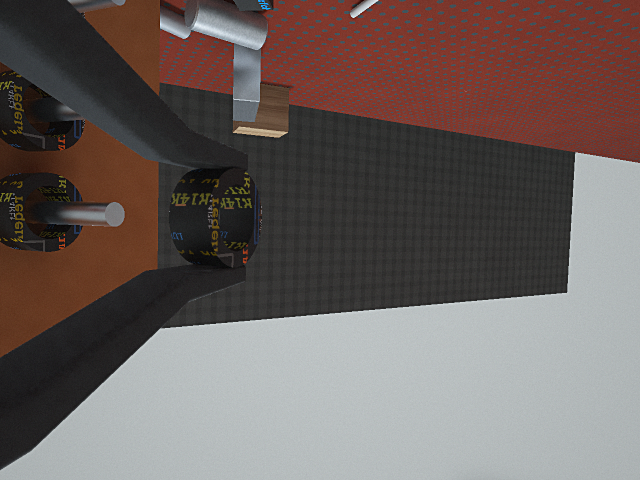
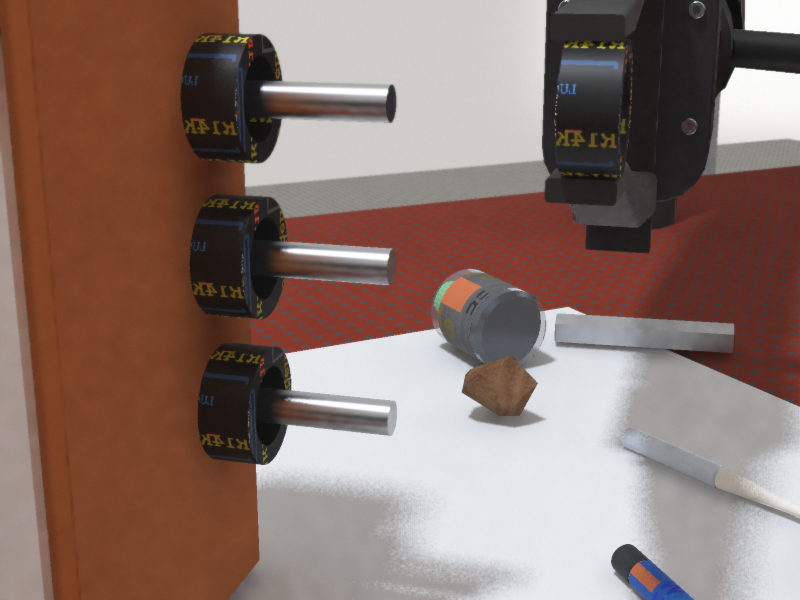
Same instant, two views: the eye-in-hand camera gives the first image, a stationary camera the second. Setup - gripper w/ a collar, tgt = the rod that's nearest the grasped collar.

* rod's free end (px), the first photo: [114, 214]
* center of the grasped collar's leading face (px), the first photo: [201, 217]
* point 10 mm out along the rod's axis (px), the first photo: [136, 215]
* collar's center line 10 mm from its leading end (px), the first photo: [228, 217]
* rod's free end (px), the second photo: [391, 103]
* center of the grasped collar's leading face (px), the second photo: [564, 107]
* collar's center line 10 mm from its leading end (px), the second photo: [609, 108]
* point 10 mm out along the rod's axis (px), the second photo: [433, 105]
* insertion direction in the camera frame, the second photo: [-0.96, -0.07, 0.26]
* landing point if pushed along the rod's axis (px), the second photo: [395, 101]
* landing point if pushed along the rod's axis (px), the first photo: [106, 214]

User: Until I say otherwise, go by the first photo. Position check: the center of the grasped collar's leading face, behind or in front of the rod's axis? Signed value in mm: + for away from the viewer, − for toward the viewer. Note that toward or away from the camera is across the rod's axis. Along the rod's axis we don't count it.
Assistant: -3.5
